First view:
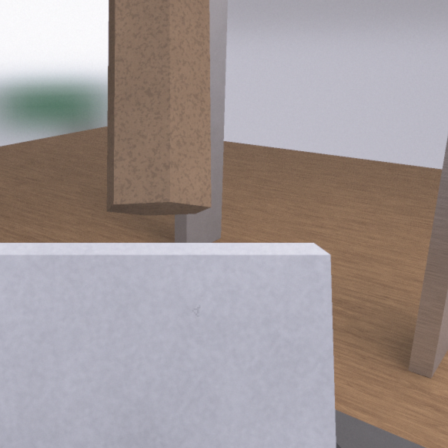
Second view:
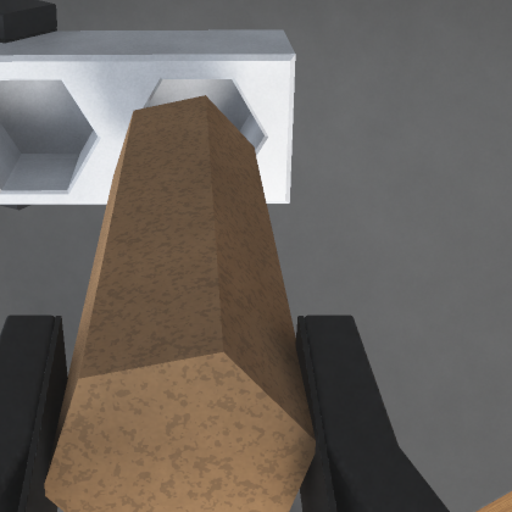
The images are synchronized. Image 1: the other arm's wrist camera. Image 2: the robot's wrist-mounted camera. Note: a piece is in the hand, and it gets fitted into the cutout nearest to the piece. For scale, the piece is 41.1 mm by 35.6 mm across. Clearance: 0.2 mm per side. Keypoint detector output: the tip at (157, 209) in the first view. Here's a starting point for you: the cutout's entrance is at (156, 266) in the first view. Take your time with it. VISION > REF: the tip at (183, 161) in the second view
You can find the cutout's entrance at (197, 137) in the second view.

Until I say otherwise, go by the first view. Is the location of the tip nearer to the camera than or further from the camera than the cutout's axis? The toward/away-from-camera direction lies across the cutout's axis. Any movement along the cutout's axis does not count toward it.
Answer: Nearer

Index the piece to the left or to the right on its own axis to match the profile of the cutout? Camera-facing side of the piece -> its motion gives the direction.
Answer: Left

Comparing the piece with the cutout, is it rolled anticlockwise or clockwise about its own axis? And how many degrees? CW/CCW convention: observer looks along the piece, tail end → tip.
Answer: Anticlockwise, 12°

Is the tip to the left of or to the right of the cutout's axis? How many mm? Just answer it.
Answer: Right, 0.2 mm

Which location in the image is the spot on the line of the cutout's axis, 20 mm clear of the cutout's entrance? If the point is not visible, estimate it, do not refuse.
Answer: (156, 213)

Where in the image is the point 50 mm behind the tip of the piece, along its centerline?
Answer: (157, 79)

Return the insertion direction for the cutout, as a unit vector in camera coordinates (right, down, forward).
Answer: [0.00, 1.00, -0.09]

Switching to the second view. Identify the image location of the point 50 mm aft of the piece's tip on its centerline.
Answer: (182, 237)

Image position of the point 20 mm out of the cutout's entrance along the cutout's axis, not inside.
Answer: (197, 159)

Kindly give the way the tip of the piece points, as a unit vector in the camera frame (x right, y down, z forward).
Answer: [0.01, -0.33, 0.94]

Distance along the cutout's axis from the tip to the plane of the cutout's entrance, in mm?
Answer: 21.1 mm

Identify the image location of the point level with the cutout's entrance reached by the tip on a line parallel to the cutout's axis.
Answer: (183, 137)

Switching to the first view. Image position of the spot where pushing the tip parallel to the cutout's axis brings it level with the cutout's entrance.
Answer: (157, 265)

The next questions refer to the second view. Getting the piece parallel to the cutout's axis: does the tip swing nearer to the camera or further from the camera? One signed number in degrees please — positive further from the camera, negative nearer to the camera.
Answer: 0
